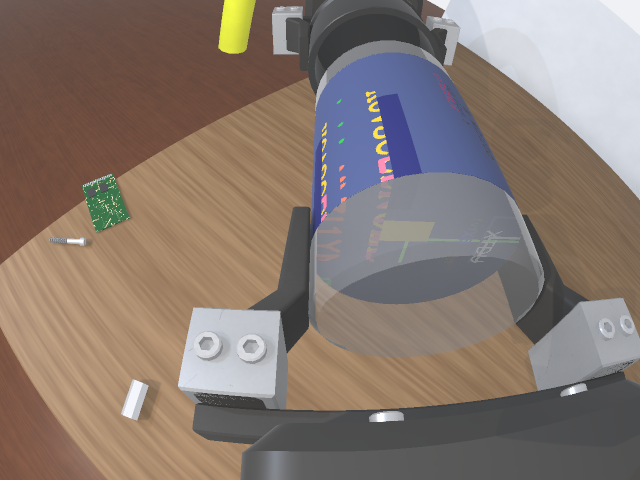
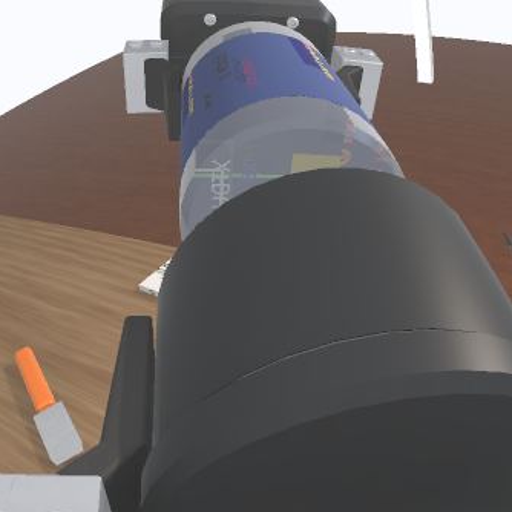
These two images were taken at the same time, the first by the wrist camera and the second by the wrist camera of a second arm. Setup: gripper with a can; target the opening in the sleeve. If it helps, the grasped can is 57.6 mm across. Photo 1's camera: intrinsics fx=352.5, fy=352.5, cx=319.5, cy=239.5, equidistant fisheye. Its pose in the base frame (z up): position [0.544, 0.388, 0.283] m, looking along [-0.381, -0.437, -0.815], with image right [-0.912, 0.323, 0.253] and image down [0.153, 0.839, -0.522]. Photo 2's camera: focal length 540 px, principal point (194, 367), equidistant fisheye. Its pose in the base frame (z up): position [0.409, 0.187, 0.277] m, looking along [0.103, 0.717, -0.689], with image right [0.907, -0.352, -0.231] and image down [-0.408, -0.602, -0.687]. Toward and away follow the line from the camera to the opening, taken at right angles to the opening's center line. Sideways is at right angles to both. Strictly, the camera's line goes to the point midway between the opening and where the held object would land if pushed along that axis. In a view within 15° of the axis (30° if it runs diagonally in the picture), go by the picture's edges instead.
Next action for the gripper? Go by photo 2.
It's lined up and straight, so slide it straight in.

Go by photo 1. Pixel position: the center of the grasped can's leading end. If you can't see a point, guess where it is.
(385, 102)

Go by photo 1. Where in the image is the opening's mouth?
(376, 70)

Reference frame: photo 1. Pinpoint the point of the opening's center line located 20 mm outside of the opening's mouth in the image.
(382, 89)

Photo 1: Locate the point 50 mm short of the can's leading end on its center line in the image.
(404, 183)

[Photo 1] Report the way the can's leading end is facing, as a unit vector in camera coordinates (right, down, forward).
[0.01, -0.79, 0.61]

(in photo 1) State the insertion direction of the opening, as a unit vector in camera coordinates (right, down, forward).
[0.01, -0.79, 0.61]

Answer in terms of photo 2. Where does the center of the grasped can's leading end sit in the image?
(299, 228)

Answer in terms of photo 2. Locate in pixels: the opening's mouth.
(323, 313)

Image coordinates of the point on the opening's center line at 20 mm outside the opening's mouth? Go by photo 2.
(306, 252)

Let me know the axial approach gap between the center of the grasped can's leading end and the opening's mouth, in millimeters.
30.1 mm

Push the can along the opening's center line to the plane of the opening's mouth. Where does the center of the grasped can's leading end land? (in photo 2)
(323, 315)

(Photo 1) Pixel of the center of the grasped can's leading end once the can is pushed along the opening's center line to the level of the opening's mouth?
(376, 71)
